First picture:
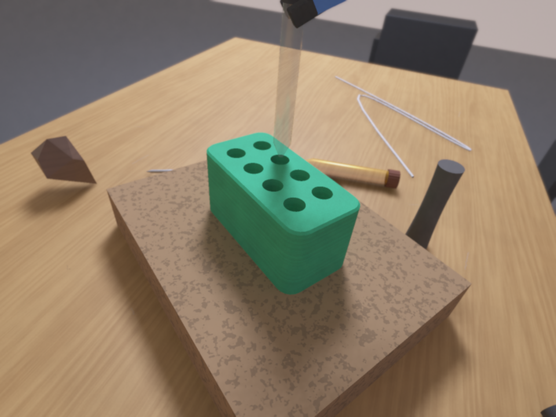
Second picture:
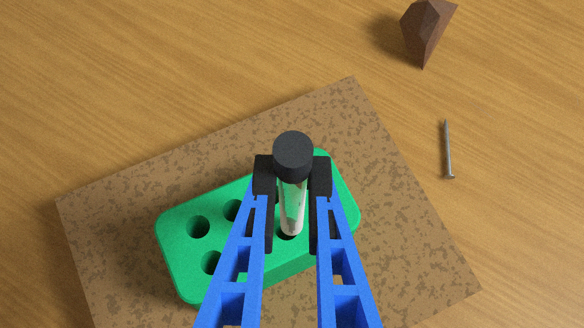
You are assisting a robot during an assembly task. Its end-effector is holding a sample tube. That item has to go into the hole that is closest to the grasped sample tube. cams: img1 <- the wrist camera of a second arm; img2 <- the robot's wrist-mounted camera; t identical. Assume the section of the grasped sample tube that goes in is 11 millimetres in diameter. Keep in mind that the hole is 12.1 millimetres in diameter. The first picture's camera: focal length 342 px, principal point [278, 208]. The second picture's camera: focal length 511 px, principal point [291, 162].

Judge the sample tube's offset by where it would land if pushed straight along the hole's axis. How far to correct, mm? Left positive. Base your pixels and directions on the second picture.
2 mm
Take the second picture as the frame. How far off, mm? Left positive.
-2 mm
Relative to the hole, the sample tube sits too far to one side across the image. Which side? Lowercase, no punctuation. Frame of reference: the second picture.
right
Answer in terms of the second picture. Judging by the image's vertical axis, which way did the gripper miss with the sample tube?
Down
